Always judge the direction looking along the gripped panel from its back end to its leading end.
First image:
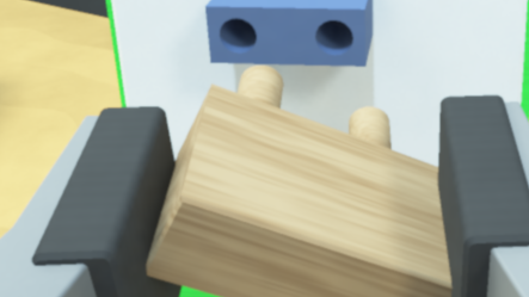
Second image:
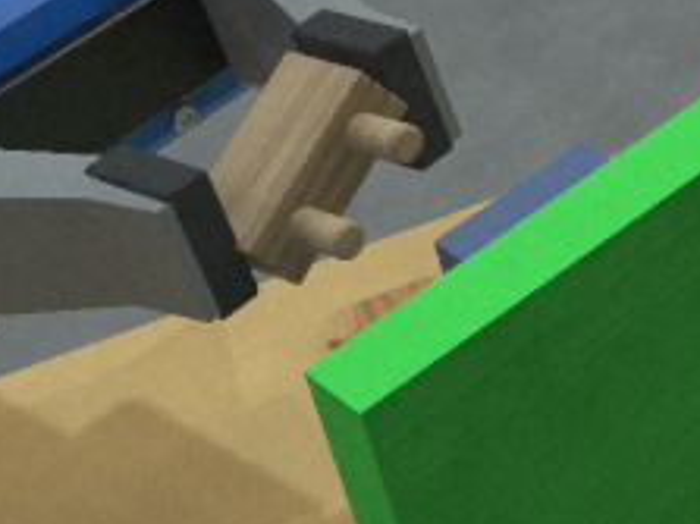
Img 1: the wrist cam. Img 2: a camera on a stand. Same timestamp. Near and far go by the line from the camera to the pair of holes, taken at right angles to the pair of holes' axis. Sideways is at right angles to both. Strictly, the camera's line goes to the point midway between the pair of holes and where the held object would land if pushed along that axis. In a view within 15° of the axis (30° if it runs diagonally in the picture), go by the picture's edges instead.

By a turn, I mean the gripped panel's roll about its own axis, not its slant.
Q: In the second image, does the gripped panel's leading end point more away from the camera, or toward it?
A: Toward
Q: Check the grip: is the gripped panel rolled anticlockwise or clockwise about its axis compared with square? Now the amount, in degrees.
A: 28° clockwise
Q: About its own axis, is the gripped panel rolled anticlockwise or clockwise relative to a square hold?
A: Clockwise
